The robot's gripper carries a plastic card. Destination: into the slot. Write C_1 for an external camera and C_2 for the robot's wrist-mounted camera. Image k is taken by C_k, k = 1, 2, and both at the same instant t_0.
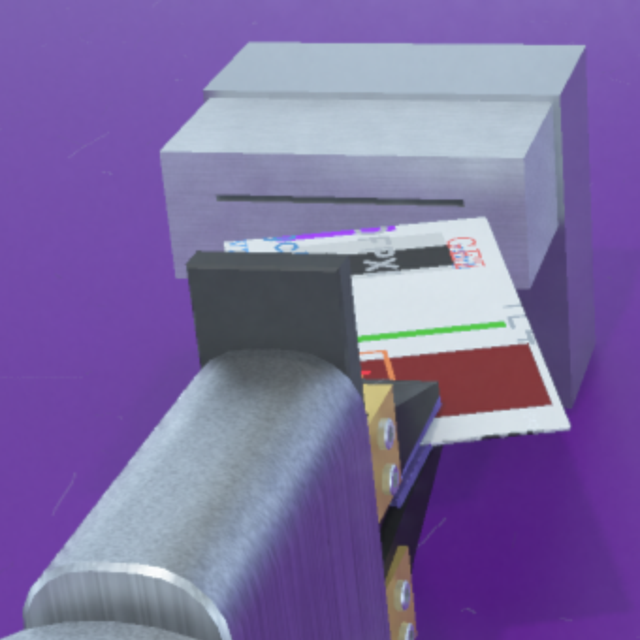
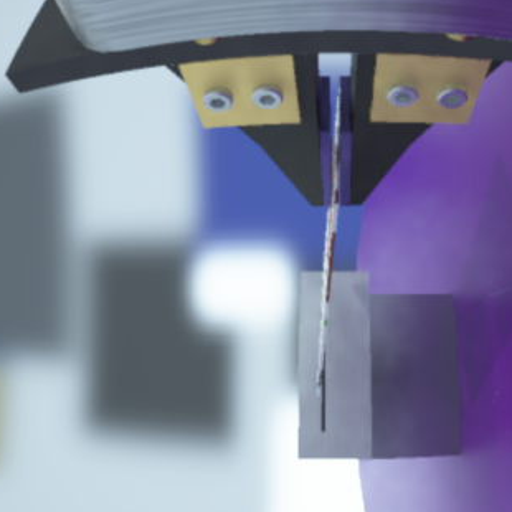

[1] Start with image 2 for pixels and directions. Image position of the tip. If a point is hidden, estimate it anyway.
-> [321, 335]

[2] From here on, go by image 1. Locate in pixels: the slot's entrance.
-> [338, 200]

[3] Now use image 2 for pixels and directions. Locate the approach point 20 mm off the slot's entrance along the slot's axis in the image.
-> [321, 356]

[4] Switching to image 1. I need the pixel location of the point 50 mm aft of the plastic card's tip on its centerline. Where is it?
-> [388, 346]

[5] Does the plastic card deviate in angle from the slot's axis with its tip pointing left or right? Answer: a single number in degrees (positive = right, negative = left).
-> -21

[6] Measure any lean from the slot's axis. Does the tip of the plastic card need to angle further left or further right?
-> Further right

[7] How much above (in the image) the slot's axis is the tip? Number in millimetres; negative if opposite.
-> 1

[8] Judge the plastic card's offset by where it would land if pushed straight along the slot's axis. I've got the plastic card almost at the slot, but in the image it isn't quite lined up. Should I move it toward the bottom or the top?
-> bottom

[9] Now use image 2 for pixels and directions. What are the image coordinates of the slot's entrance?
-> [323, 364]

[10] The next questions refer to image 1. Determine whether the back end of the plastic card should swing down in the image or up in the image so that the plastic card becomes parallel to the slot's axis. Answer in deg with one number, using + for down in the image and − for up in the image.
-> -4

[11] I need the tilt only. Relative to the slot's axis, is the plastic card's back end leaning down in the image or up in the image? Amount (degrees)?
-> Down, 4°

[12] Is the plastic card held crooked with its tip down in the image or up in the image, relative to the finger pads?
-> Up

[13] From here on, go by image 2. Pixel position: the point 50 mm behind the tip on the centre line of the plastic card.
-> [329, 239]

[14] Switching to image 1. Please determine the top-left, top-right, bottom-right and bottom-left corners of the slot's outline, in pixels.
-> [219, 194], [460, 199], [460, 206], [220, 201]

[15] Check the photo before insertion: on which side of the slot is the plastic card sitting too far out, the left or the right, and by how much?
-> The right, 8 mm

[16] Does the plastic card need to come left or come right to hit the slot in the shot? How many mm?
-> Left, 8 mm

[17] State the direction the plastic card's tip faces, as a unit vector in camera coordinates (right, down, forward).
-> [-0.18, -0.52, 0.84]

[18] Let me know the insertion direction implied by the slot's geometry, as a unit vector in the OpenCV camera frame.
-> [0.19, -0.47, 0.86]

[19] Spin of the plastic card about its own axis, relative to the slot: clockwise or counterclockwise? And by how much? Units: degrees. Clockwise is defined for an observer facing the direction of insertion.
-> Clockwise, 2°

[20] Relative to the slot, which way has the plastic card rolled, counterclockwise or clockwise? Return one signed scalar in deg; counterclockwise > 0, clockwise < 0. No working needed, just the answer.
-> -2

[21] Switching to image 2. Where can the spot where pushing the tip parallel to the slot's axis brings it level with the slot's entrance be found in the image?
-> [322, 344]

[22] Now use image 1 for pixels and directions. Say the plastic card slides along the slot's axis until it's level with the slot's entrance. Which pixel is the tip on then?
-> [376, 199]

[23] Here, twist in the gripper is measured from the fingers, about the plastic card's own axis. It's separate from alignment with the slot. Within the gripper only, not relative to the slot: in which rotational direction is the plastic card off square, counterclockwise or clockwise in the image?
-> Clockwise

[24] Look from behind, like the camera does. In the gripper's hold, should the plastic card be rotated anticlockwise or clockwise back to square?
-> It should be rotated anticlockwise by 2 degrees.

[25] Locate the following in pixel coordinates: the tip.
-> [355, 231]

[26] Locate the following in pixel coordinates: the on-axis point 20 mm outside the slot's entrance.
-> [314, 235]

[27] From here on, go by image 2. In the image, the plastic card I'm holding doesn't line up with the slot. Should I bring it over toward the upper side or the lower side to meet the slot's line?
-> lower
